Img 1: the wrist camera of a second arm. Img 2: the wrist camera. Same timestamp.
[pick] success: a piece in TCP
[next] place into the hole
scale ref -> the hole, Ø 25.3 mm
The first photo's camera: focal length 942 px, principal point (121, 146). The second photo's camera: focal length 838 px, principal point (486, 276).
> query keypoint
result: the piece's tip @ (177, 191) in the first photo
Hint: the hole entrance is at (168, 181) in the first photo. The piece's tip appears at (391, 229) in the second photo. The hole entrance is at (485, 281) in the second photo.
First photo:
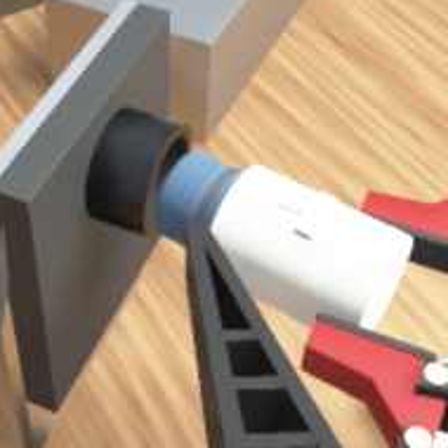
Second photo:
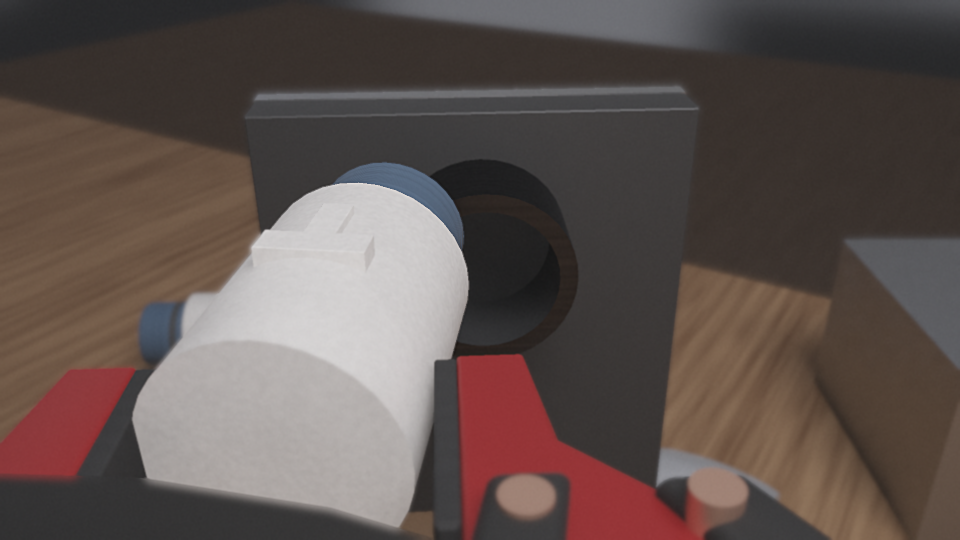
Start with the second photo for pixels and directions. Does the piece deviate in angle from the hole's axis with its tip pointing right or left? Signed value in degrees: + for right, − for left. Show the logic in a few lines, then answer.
Tip at (391, 229)
50 mm back along its center line: (282, 442)
If it were straight, that would be at (366, 439)
The difference has a component of 85.8 px left
At about 10.27 px/mm, that's 85.8 / 10.27 = 8.4 mm
Its tail end leans asin(8.4 / 50) = 10° that way, so its tip points right
=> 10
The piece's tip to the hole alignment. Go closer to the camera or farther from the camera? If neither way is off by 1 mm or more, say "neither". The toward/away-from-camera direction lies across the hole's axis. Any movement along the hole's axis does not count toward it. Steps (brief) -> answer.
The second photo: tip at (391, 229), hole at (485, 281)
The first photo: tip at (177, 191), hole at (168, 181)
Let g be the gap along the axis, d the offset away from the second photo's camera, and s the offset to the right in the second photo
s ≈ -14.8 mm
In the second photo it looks -9.3 mm out along the axis: 0.47 g + 0.88 d + 0.1 s = -9.3
In the first photo it looks 2.9 mm out along the axis: 0.96 g + 0.2 d + 0.19 s = 2.9
Solving: g = 8.8 mm, d = -13.6 mm
=> Farther
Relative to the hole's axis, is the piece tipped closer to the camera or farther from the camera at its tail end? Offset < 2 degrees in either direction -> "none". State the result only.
none
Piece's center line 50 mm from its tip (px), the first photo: (370, 288)
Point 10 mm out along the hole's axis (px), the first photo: (203, 193)
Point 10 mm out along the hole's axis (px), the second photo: (488, 311)
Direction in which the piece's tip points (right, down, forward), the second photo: [0.12, -0.47, 0.88]
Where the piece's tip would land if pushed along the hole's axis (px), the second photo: (394, 207)
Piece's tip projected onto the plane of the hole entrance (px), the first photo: (145, 180)
